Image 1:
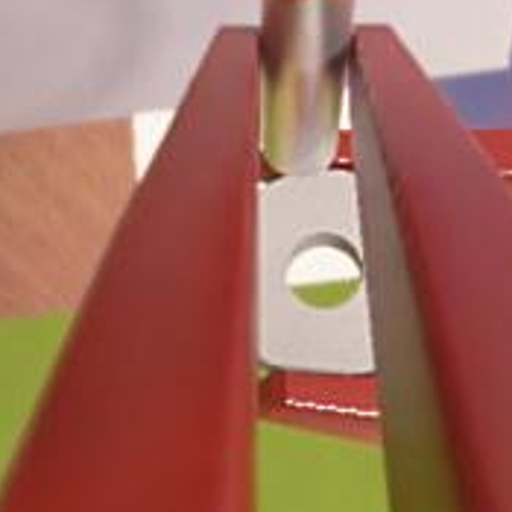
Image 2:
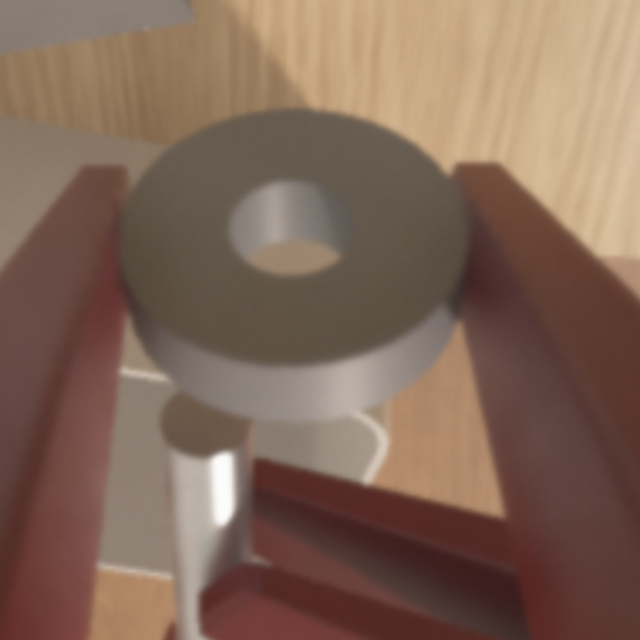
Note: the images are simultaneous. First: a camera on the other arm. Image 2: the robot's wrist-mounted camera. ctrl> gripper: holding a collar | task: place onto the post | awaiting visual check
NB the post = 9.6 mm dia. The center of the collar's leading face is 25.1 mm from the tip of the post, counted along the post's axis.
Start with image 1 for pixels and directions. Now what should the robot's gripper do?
Swing the collar's back end 2 degrees toward the camera, pivoting on its leading end. Move the collar 4.7 mm left and 8.1 mm away from the camera. Then push it straight on.
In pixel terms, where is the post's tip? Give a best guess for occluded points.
[299, 141]
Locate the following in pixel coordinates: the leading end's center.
[324, 270]
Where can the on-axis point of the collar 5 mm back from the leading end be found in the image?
[323, 279]
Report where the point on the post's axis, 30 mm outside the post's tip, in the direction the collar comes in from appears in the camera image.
[295, 222]
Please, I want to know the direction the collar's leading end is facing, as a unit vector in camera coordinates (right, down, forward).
[-0.03, -0.43, -0.90]
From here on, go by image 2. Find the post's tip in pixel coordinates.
[205, 420]
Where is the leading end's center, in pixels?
[293, 284]
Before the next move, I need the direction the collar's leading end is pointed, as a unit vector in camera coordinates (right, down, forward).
[0.05, 0.70, 0.71]
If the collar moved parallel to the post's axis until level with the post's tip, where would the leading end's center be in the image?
[290, 451]
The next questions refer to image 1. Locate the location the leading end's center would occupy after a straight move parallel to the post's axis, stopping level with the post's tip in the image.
[332, 207]
